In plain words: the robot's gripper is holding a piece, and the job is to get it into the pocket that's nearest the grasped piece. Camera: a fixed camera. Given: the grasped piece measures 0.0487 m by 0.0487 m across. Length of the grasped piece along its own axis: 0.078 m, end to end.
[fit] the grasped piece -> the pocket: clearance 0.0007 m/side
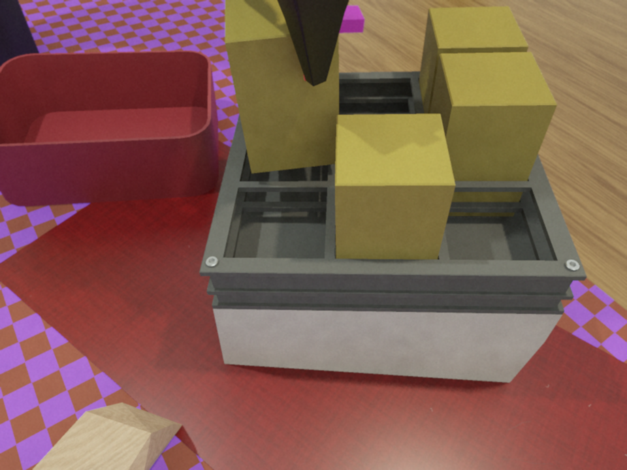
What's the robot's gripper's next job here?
Swing the piece's back end 2.6° further from the camera, pivoting on its tip. Twist it 9.1° clockwise, as seen from its back end. Shift the piece 3.7 mm to the left. Then push it straight in.

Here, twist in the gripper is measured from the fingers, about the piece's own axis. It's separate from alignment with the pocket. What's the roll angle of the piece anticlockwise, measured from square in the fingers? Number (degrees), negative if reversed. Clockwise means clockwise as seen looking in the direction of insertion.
-25.6

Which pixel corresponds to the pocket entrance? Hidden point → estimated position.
(286, 152)

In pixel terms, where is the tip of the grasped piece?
(291, 140)

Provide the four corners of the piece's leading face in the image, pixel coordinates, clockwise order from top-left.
(250, 119), (326, 111), (338, 163), (252, 173)

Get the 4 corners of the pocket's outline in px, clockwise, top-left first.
(251, 127), (329, 126), (327, 181), (239, 181)

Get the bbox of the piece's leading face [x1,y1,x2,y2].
[250, 111, 338, 173]

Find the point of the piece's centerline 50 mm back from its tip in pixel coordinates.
(283, 63)

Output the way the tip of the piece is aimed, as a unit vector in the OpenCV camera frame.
[0.05, 0.62, 0.78]

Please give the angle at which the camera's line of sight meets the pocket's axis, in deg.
50.9°

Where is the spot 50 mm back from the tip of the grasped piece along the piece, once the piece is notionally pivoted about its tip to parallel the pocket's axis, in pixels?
(284, 61)

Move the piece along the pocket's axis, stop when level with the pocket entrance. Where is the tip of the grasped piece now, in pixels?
(293, 152)

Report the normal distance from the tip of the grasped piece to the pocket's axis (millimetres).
3.7 mm
